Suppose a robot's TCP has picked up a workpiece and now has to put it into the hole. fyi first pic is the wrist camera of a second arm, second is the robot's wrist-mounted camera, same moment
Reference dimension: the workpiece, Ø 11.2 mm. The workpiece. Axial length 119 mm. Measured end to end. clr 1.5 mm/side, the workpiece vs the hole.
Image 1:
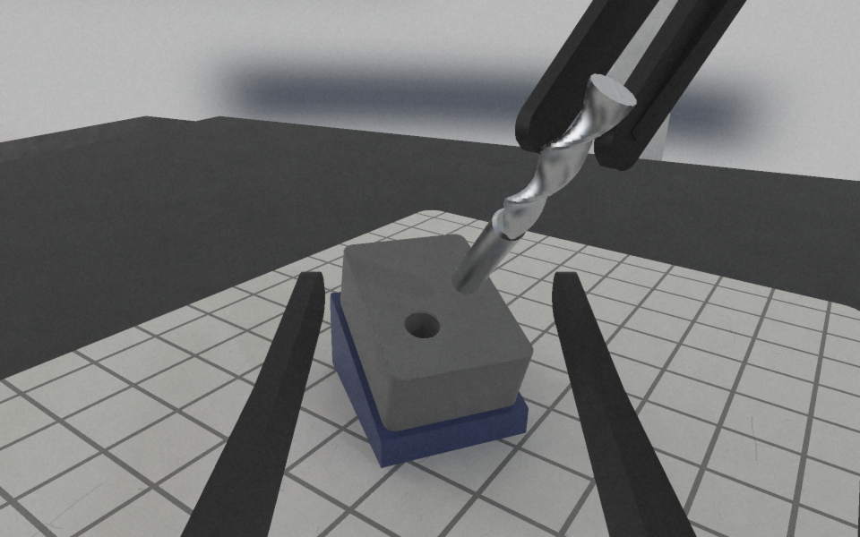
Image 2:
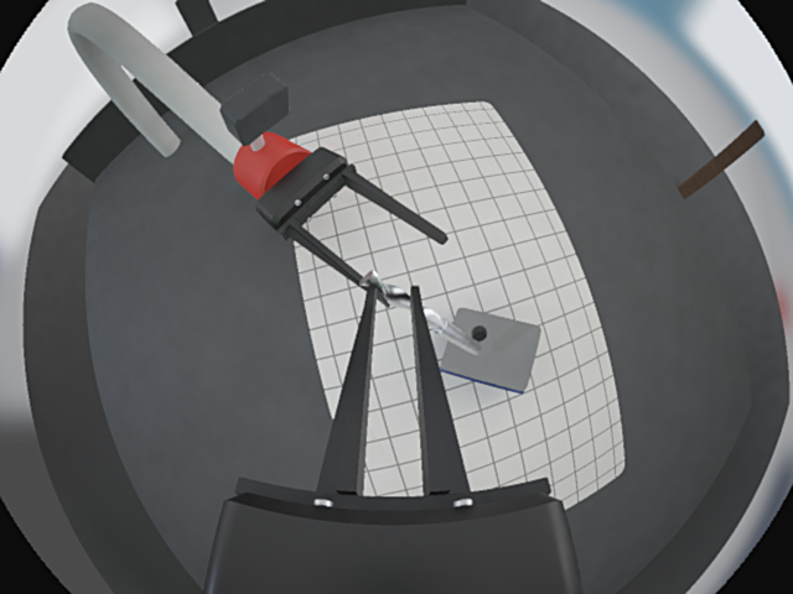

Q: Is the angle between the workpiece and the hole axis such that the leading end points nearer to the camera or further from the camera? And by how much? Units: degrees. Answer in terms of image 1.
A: 27° further
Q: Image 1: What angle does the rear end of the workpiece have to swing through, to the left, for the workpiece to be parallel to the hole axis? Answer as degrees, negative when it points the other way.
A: 9
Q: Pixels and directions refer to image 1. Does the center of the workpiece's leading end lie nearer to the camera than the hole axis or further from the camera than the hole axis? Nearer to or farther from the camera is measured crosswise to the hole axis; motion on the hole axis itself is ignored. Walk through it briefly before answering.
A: Leading end at (465, 281), hole at (422, 324)
Gap along the axis ≈ 17.4 mm
Pushed straight in, it lands at (457, 313)
Its miss has a component of 17.6 px further from the camera
Scale that way ≈ 1.74 px/mm
Offset = 17.6 / 1.74 = 10.1 mm
Answer: further
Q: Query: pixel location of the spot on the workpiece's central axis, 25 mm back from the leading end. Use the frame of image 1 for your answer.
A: (483, 257)
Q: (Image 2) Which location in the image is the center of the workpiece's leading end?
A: (476, 349)
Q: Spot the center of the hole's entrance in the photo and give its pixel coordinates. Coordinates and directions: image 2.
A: (479, 333)
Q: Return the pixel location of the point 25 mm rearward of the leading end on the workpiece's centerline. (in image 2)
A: (460, 339)
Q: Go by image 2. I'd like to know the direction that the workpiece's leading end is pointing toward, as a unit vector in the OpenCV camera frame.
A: [0.67, 0.47, 0.57]
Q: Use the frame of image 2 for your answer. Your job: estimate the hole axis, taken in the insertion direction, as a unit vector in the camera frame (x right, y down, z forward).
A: [0.32, 0.33, 0.89]
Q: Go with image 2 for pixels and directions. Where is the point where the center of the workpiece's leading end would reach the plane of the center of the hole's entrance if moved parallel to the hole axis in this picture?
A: (477, 351)
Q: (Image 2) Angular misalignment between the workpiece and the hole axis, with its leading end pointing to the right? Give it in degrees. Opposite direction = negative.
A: 25
